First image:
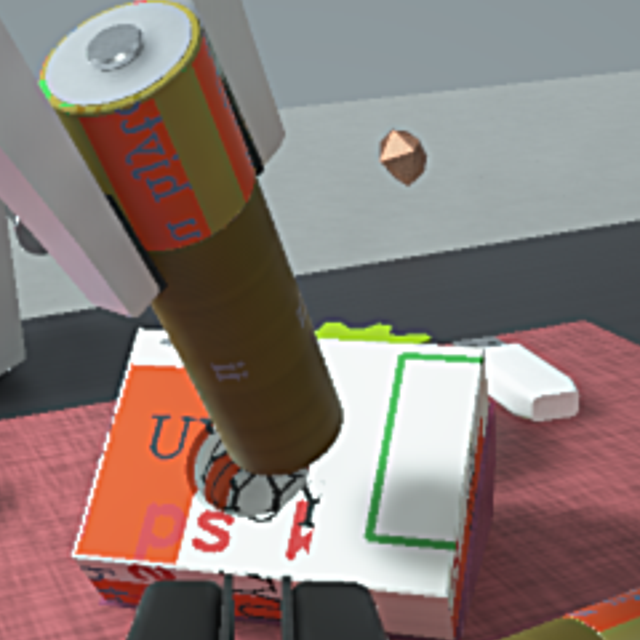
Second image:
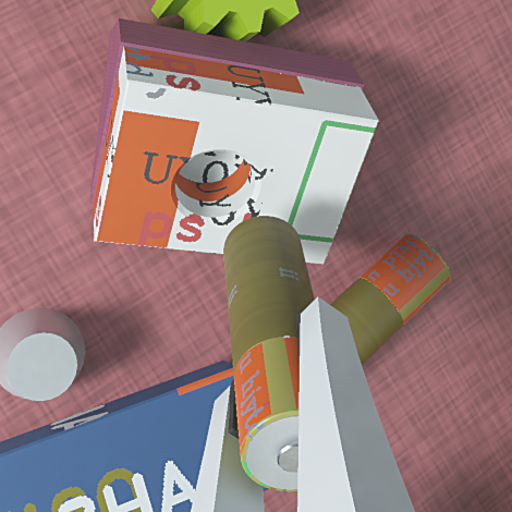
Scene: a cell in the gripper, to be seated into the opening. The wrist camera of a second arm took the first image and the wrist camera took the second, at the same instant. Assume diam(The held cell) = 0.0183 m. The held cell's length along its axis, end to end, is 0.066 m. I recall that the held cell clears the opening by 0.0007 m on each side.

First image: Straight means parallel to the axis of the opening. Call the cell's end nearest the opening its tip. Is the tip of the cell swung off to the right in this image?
Yes.
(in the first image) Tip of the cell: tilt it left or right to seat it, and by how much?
Left by 3°
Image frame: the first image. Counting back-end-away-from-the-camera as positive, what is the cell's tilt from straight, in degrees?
8 degrees
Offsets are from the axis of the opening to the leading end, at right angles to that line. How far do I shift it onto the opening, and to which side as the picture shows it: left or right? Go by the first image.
6.6 mm to the left
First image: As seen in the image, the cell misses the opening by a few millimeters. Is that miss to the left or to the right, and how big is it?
To the right, 6.6 mm
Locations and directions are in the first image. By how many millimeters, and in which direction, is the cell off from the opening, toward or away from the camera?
8.0 mm toward the camera
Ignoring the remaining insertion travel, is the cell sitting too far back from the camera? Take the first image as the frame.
No.
